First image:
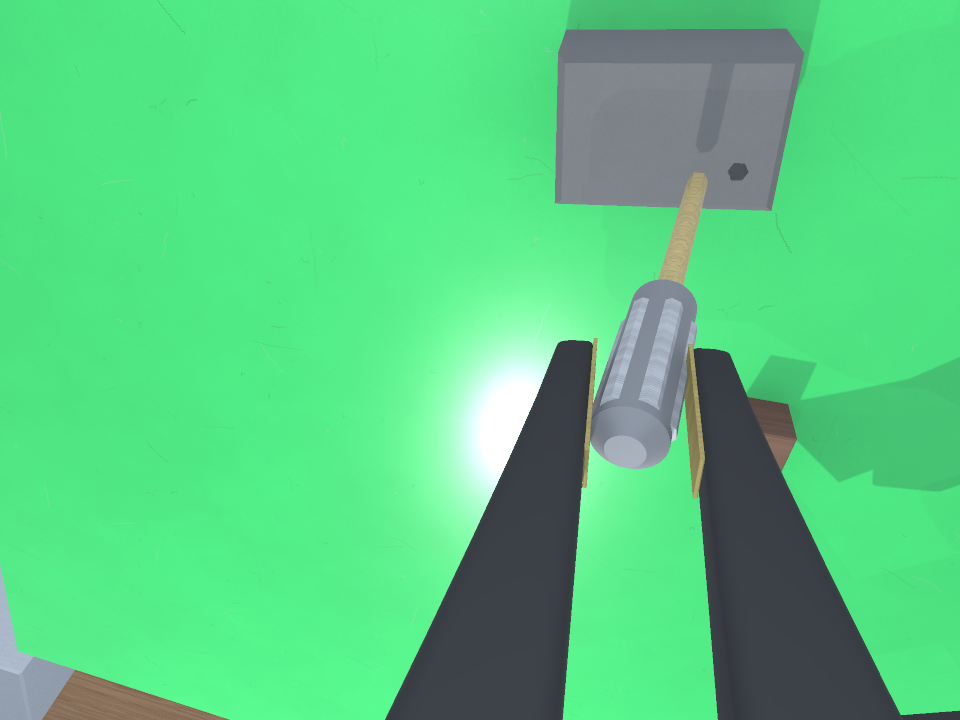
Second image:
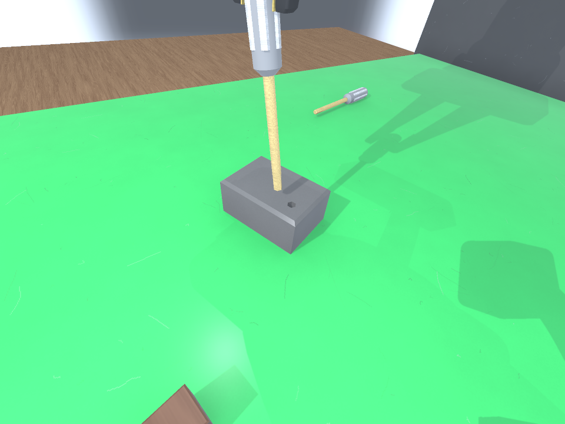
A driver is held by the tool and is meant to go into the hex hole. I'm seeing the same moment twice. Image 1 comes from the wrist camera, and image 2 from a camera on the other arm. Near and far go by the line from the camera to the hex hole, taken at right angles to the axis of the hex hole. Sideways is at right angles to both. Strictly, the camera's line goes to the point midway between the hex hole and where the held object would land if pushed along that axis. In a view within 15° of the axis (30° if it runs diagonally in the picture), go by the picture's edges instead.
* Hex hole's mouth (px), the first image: (737, 171)
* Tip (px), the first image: (698, 180)
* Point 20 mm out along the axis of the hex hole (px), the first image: (747, 203)
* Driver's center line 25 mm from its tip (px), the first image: (686, 222)
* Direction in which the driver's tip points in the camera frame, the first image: [0.33, -0.57, 0.75]
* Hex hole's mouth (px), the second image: (291, 204)
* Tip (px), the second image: (278, 188)
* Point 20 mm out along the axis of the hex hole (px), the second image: (295, 177)
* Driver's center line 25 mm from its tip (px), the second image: (274, 149)
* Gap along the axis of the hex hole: 6.2 mm
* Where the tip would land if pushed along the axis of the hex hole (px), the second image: (277, 196)
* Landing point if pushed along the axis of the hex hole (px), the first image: (696, 171)
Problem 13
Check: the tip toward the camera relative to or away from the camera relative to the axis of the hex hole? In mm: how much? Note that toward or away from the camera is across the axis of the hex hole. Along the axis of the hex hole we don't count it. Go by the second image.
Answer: Away, 5.5 mm
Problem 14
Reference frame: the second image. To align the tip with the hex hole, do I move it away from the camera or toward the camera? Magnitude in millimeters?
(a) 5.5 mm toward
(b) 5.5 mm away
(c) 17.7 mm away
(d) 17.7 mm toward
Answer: a
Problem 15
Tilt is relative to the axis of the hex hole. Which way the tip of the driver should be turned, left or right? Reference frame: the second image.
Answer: It should be turned to the left.
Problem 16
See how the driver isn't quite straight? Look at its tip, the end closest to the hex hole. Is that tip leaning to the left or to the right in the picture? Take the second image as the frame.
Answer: Right
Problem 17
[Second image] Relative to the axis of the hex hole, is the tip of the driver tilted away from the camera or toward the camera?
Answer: Toward
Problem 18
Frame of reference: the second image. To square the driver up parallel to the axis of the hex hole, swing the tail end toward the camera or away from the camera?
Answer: Toward
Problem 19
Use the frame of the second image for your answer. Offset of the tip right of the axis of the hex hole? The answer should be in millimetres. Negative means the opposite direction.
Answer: -8.9
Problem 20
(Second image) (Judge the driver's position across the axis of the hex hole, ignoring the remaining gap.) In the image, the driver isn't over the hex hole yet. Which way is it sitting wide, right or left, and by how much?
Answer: Left, 8.9 mm
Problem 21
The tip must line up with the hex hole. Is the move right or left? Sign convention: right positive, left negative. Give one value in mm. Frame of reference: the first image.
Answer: 9.8
